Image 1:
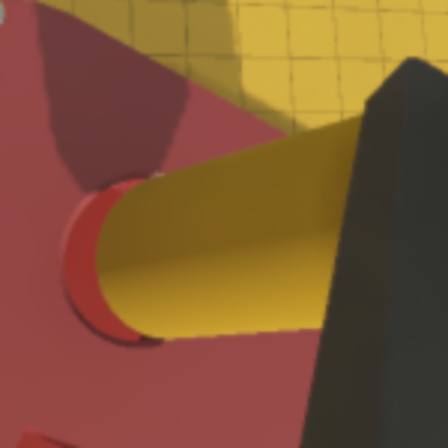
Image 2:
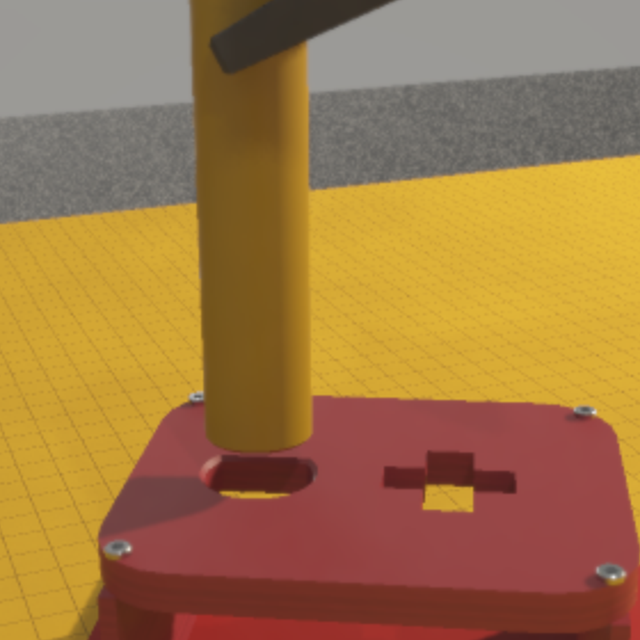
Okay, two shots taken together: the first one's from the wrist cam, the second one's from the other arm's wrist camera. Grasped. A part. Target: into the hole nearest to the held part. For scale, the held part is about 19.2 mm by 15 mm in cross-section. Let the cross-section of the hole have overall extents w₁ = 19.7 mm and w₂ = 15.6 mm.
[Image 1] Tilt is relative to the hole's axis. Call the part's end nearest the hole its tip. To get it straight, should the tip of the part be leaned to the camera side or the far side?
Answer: Lean it 3° to the far side.

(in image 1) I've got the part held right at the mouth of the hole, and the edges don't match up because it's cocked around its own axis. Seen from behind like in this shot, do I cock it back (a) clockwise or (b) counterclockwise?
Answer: a

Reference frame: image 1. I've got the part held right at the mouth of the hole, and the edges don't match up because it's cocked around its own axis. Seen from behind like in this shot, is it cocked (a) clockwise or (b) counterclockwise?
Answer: b

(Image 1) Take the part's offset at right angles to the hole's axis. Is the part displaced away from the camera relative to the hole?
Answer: Yes

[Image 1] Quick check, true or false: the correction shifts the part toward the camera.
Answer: True

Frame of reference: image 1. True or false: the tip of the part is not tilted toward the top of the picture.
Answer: False
